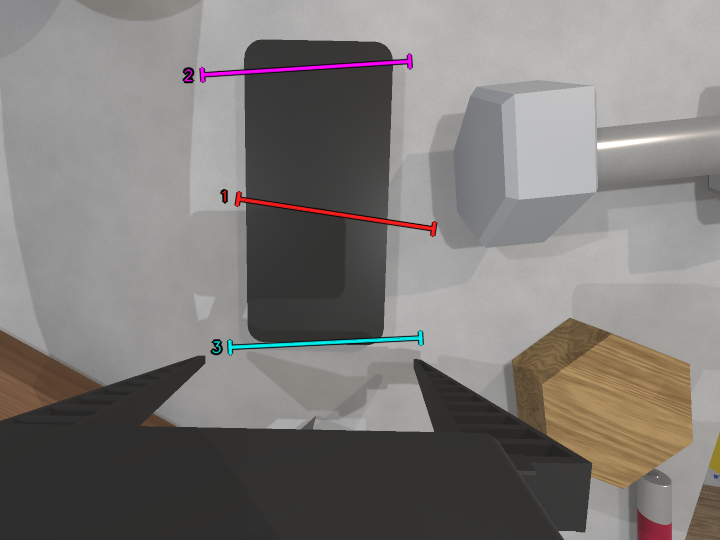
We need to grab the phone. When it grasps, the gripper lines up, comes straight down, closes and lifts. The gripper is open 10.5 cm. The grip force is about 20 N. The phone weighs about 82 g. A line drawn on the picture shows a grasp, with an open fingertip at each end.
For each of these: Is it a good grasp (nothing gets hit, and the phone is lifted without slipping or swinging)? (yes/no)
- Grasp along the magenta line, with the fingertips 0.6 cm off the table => yes
